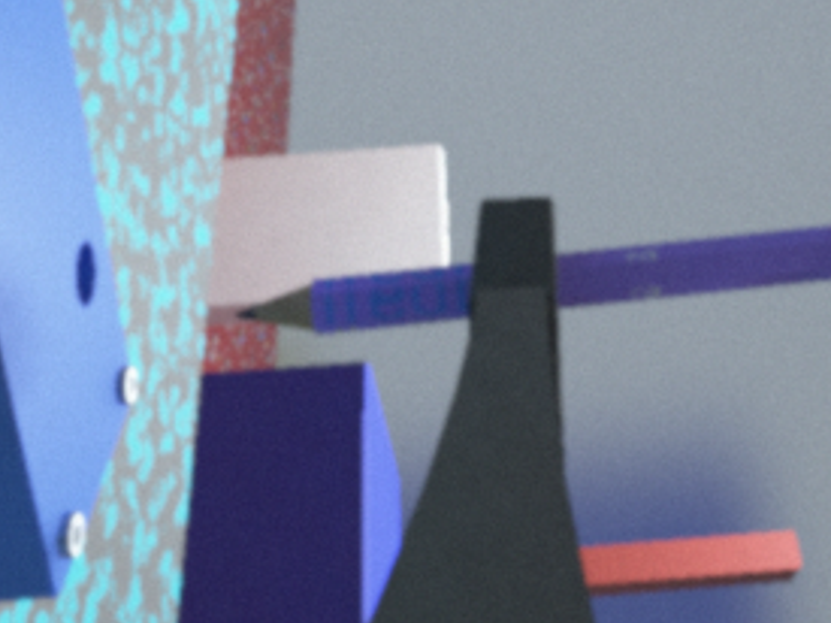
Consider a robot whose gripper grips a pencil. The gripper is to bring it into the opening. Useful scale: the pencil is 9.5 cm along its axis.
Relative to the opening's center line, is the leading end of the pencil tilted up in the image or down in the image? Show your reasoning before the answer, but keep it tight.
Leading end at [236, 315]
50 mm back along its center line: [610, 275]
If it were straight, that would be at [613, 288]
The difference has a component of 12.6 px up in the image
At about 7.73 px/mm, that's 12.6 / 7.73 = 1.6 mm
Its back end leans asin(1.6 / 50) = 2° that way, so its leading end points down in the image
Answer: down
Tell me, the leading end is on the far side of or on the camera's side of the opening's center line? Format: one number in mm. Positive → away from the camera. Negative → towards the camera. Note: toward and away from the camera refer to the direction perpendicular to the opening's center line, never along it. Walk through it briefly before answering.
Leading end at [236, 315], opening at [86, 273]
Gap along the axis ≈ 19.1 mm
Pushed straight in, it lands at [90, 325]
Its miss has a component of 5.4 px away from the camera
Scale that way ≈ 2.45 px/mm
Offset = 5.4 / 2.45 = 2.2 mm
Answer: 2.2
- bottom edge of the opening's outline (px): [85, 307]
